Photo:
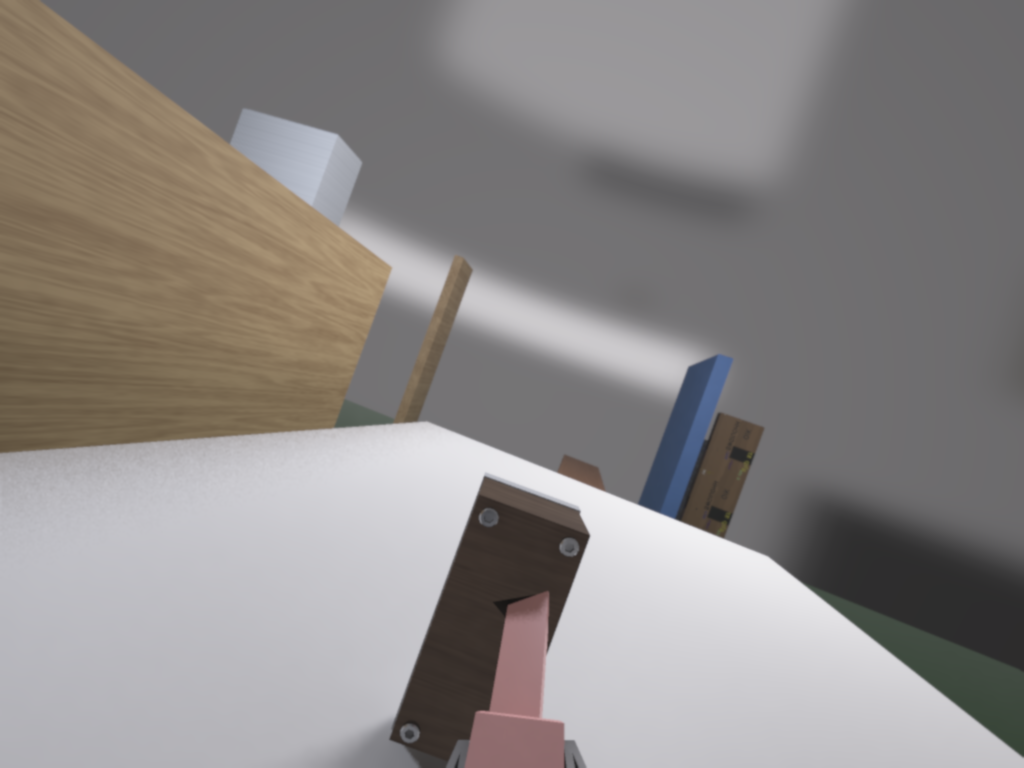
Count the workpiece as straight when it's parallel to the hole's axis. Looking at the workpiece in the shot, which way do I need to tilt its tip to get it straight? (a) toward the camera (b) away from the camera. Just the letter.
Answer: b

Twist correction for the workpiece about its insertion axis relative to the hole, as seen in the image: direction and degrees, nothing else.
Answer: clockwise 20°

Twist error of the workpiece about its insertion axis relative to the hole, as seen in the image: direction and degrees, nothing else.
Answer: counterclockwise 20°

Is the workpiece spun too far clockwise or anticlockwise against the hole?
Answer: anticlockwise

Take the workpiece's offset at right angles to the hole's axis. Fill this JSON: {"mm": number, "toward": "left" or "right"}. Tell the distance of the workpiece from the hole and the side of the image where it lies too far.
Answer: {"mm": 5.7, "toward": "right"}

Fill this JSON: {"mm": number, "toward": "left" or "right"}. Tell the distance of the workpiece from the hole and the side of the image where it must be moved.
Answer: {"mm": 5.7, "toward": "left"}

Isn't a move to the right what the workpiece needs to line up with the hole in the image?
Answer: No

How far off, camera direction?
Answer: 7.1 mm too close to the camera.

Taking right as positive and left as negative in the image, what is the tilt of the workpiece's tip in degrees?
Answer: 8°

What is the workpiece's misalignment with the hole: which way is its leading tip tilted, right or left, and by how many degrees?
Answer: Right, 8 degrees

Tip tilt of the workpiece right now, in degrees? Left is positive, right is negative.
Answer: -8°
